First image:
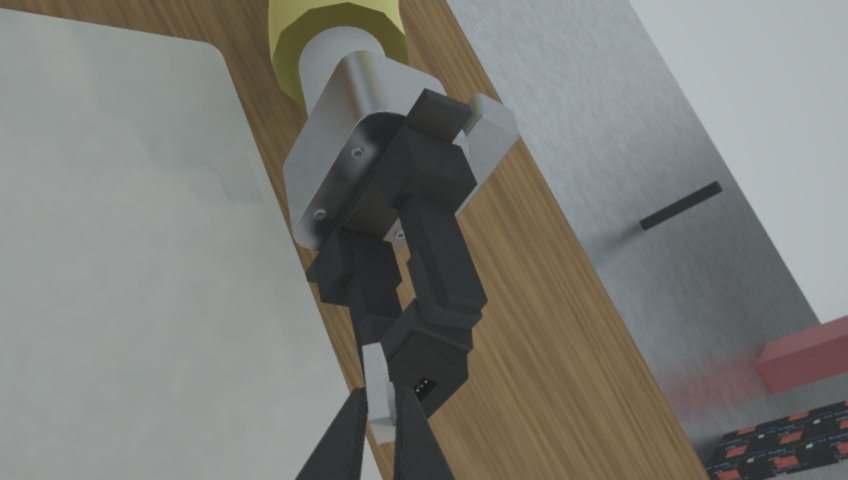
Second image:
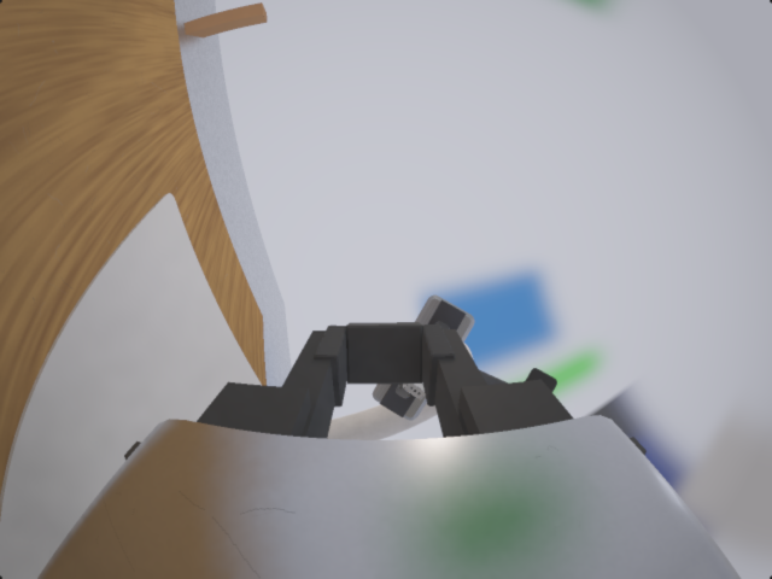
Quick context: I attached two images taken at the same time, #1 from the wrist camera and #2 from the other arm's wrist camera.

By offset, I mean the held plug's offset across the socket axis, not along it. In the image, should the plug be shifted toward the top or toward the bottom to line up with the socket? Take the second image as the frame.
Toward the top
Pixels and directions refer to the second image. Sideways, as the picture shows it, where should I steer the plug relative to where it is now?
Further left
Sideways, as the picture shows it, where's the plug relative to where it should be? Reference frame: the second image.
Too far right
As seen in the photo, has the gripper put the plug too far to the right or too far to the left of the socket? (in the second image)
It has put it too far to the right.
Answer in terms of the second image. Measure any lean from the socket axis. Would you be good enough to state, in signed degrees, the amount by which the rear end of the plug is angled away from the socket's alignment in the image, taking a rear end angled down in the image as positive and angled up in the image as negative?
-10°
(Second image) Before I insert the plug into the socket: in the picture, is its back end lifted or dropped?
Lifted
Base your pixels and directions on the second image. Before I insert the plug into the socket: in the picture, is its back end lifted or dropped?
Lifted
